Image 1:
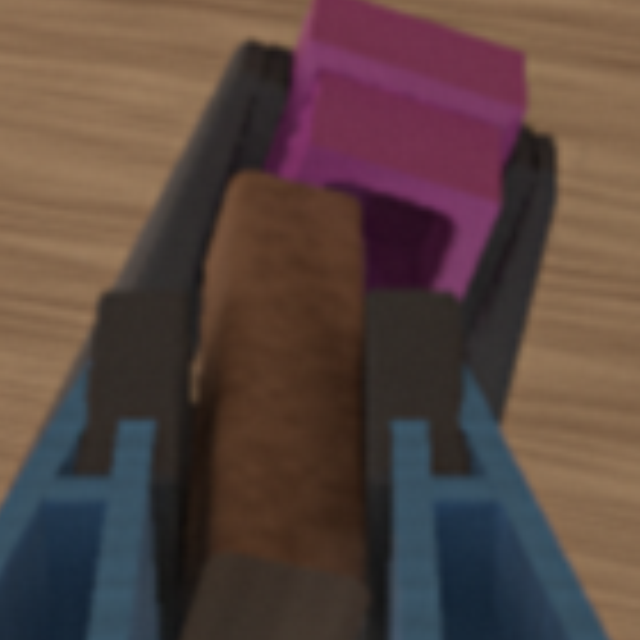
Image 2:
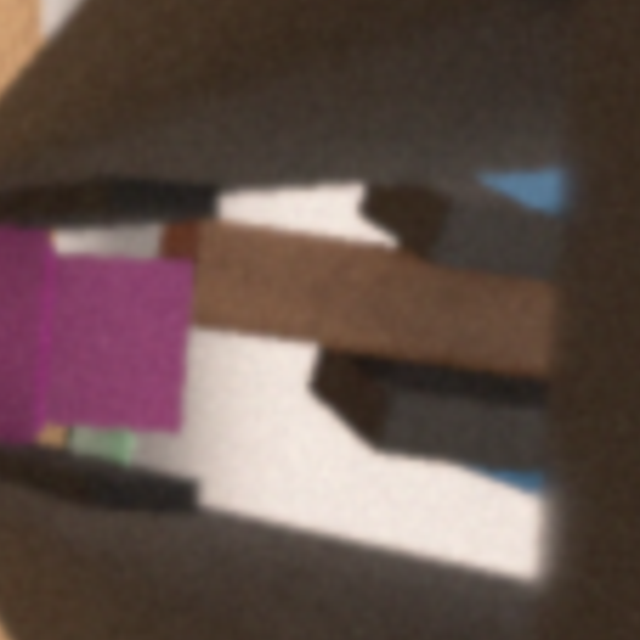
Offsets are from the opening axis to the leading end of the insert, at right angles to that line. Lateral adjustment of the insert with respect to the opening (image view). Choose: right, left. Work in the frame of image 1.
Right
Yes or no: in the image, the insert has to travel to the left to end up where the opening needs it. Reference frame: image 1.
No
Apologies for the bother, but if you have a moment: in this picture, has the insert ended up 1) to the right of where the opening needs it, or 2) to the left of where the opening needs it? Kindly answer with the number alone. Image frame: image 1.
2
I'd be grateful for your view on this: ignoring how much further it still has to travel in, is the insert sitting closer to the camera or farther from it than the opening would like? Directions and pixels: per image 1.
closer
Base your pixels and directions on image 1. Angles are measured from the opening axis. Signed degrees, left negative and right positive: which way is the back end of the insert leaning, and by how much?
+4°
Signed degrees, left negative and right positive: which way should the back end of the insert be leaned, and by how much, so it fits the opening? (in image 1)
-4°
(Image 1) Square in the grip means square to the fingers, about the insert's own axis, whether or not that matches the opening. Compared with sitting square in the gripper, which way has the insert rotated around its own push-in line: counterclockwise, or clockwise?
It has rotated clockwise, by 16 degrees.
